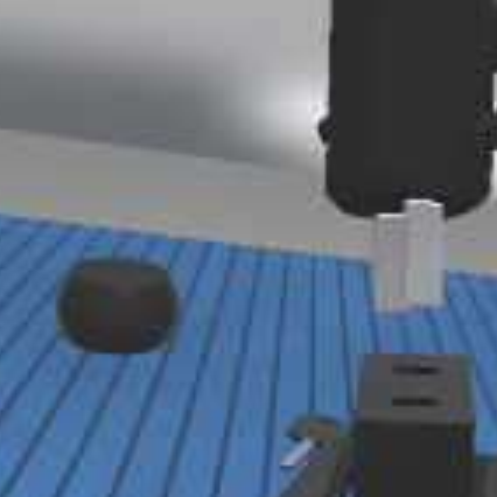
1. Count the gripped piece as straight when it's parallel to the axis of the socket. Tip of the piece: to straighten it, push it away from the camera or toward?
Away
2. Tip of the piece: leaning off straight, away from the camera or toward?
Toward
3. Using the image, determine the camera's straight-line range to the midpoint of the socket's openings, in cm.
16.4 cm
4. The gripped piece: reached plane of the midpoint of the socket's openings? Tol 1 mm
No
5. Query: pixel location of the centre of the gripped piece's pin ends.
(405, 309)
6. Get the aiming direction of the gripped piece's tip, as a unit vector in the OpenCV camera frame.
[-0.01, 0.99, -0.12]
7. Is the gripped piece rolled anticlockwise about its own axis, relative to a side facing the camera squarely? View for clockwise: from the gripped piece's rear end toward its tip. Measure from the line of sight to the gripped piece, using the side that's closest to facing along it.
Yes
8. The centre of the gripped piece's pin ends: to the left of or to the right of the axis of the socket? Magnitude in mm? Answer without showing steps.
2.0 mm left
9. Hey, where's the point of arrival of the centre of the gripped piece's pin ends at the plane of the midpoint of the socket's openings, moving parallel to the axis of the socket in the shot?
(403, 384)
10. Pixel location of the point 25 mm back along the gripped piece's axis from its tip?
(408, 160)
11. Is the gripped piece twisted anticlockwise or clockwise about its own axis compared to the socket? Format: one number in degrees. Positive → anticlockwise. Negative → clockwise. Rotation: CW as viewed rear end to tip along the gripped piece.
+24.6
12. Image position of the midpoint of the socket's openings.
(415, 385)
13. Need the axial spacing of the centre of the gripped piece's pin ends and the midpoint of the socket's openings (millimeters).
13.6
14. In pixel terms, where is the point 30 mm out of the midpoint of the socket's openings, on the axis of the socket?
(421, 213)
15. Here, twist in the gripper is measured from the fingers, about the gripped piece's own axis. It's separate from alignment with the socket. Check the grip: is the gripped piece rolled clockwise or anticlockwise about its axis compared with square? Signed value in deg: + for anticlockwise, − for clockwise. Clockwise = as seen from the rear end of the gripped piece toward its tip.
-24.4
